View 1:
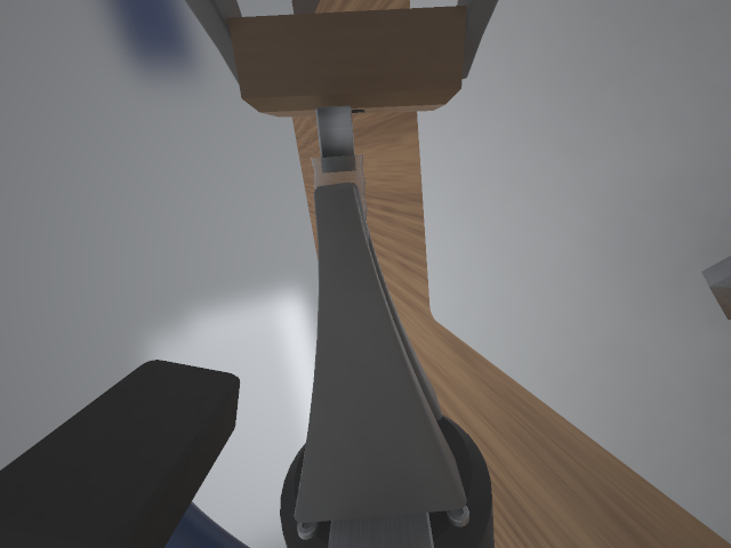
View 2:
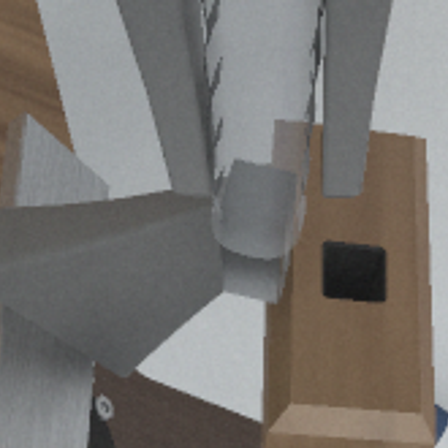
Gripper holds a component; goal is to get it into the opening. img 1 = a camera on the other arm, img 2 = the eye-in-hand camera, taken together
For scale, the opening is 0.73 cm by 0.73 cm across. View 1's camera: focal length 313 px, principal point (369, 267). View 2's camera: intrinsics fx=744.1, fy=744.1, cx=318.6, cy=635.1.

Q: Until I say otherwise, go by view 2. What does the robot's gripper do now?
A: Swing the component's rear end 2 degrees right, pivoting on its tip. Turn it 10 degrees counterclockwise, as seen from its rear end. Move the component 11 mm right and 4 mm away from the camera. Then slide it straight in.
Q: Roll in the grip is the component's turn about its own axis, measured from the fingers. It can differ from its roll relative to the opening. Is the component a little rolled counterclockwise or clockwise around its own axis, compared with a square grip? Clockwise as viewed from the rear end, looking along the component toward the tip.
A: clockwise
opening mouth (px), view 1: (347, 111)
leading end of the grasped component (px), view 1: (332, 108)
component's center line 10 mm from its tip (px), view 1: (337, 161)
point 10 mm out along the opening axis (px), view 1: (350, 156)
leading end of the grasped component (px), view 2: (256, 275)
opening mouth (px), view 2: (354, 271)
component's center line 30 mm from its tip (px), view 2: (265, 4)
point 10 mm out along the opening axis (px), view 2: (371, 207)
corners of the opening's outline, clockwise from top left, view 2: (324, 242), (383, 249), (384, 300), (324, 295)
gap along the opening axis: 0 mm
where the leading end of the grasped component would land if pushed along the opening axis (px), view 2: (256, 277)
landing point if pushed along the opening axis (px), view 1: (332, 107)
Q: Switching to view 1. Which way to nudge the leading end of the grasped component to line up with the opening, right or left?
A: right
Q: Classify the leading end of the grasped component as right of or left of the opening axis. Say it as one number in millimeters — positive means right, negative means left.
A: -3
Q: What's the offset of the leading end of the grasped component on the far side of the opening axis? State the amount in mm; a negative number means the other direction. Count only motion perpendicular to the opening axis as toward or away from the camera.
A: -12
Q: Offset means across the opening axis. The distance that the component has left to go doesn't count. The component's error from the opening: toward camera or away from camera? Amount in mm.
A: Toward camera, 12 mm.
